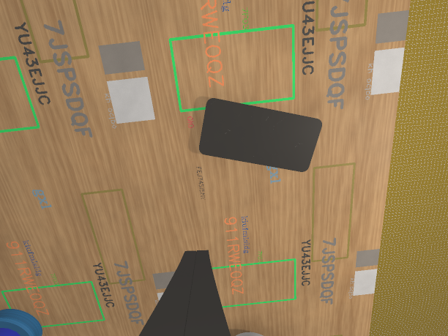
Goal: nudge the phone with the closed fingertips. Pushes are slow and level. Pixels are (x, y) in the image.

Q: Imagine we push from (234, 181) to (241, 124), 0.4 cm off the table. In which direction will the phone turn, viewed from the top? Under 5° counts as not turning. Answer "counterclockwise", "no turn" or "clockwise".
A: clockwise
